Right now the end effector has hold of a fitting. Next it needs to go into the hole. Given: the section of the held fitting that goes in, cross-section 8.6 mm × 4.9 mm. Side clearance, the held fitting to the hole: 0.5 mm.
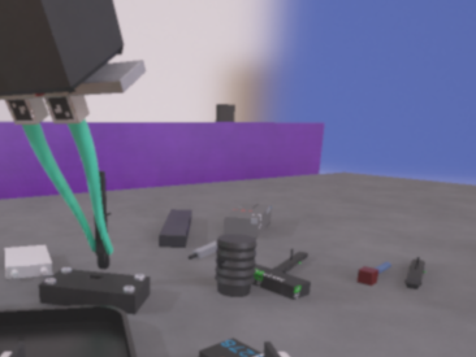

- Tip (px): (103, 268)
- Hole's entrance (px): (95, 276)
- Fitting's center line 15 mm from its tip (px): (102, 247)
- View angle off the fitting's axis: 72°
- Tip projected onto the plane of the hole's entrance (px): (103, 270)
